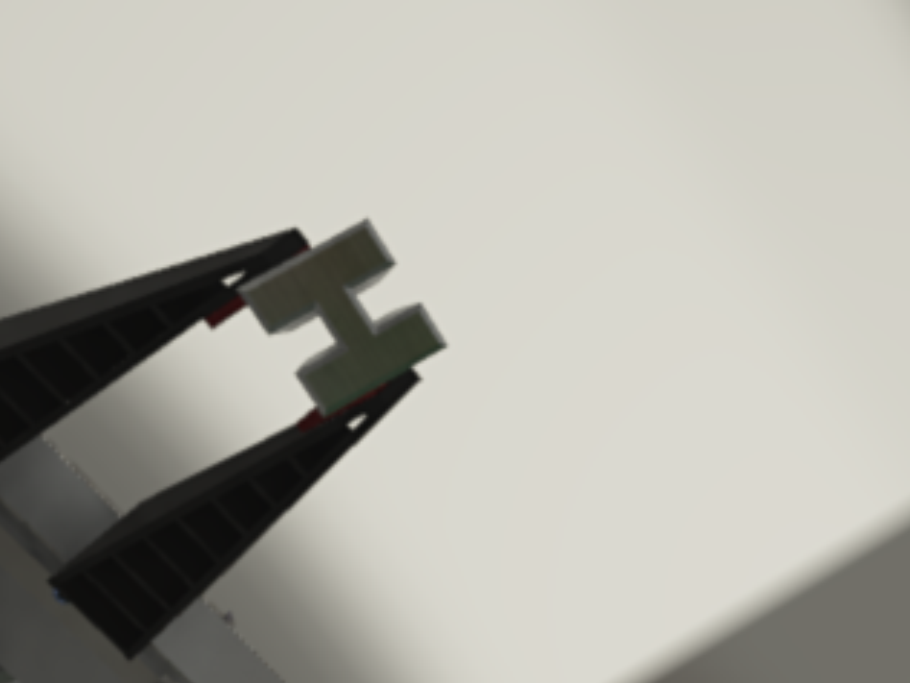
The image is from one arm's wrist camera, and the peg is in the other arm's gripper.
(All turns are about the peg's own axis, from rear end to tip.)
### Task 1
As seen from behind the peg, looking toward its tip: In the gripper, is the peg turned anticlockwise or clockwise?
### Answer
Anticlockwise
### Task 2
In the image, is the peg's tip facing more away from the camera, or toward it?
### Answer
Toward
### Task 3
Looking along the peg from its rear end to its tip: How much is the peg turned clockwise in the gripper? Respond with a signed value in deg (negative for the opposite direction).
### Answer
-7
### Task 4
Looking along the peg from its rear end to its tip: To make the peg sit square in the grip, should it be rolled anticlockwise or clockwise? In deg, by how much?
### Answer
Clockwise, 7 deg
